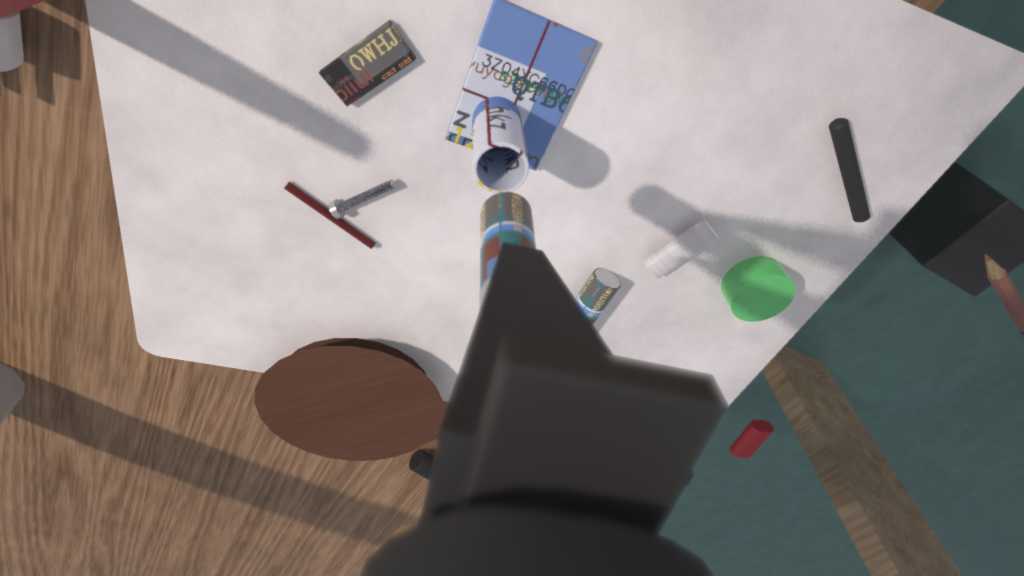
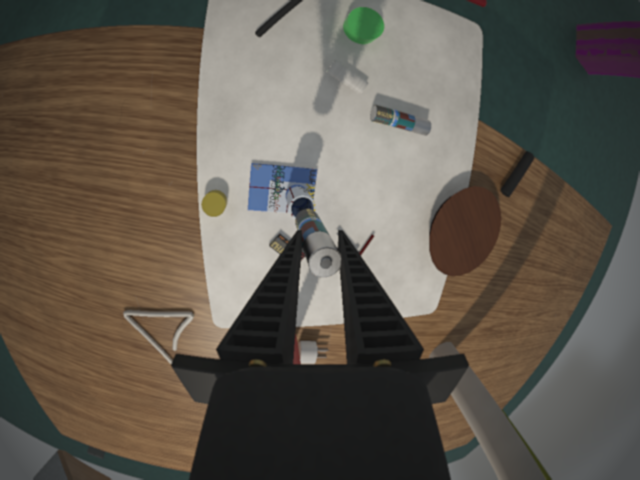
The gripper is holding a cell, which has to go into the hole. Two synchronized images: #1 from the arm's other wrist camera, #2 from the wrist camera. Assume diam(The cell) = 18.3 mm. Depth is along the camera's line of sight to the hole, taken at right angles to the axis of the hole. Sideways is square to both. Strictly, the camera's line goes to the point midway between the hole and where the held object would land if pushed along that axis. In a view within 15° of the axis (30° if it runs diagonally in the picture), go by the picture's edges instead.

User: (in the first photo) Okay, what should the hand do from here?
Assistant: Shift the cell 0.6 mm left and 0.6 mm away from the camera. Then guide it straight in.
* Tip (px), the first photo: (506, 213)
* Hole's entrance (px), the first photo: (500, 169)
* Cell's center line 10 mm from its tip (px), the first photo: (507, 229)
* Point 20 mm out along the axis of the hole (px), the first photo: (502, 194)
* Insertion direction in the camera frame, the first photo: [-0.06, -0.65, 0.76]
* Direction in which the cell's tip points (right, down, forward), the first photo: [-0.04, -0.65, 0.76]
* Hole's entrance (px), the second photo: (302, 208)
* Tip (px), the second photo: (307, 220)
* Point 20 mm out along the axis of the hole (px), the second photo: (305, 215)
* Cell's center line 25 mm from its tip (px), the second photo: (312, 233)
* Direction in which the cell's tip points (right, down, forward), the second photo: [-0.19, -0.40, 0.90]
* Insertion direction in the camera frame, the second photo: [-0.18, -0.38, 0.91]
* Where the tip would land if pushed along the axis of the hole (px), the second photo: (301, 207)
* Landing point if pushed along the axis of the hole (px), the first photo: (502, 167)

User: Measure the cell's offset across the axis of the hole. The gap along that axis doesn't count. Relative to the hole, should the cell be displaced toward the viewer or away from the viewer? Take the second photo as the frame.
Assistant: Away from the viewer

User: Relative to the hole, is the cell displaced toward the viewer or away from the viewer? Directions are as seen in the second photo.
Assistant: Toward the viewer

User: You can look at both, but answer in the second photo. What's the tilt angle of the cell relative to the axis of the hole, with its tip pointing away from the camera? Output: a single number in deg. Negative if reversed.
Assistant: -1
